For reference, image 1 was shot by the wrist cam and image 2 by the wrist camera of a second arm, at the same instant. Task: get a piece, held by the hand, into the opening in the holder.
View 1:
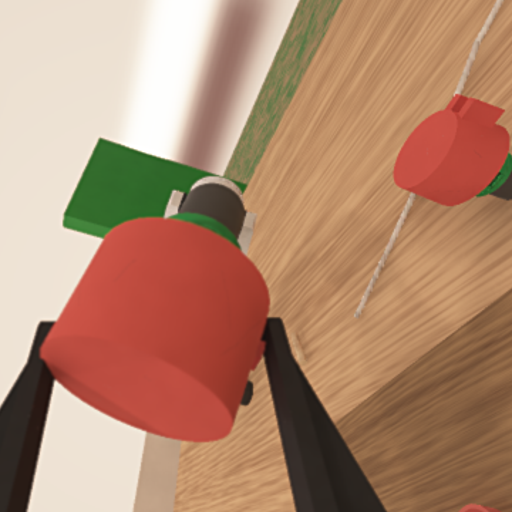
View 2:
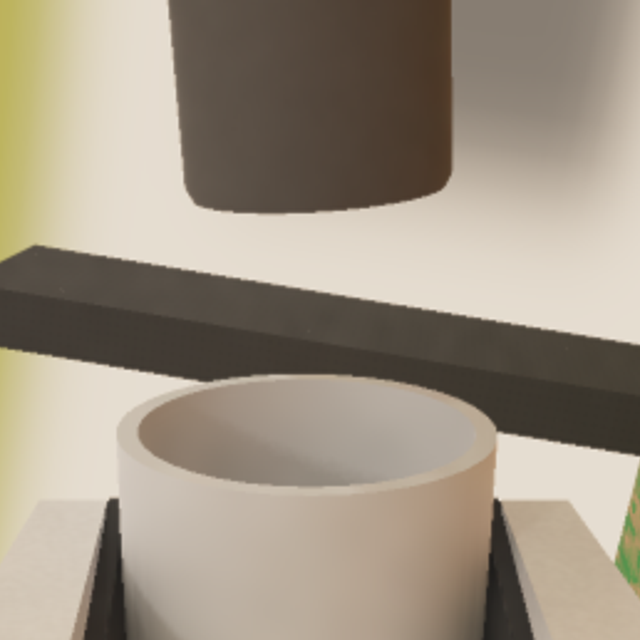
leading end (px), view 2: [318, 191]
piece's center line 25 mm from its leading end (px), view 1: [196, 252]
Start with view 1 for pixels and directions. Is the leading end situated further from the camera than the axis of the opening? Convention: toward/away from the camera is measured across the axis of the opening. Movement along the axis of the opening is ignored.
no
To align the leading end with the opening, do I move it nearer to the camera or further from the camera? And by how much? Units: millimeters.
28 mm further
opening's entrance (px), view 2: [306, 427]
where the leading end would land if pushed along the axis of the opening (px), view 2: [316, 332]
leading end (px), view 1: [215, 209]
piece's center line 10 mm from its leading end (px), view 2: [312, 71]
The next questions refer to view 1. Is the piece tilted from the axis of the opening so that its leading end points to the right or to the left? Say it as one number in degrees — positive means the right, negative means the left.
4
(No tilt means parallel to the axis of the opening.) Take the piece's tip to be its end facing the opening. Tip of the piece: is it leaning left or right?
Right.
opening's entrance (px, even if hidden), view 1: [204, 237]
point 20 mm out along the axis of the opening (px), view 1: [194, 268]
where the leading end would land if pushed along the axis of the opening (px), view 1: [221, 189]
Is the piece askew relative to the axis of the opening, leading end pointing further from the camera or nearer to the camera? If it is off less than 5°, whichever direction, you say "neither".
neither
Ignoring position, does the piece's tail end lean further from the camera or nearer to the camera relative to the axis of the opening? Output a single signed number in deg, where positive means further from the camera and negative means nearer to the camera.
0
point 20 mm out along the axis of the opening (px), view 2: [309, 148]
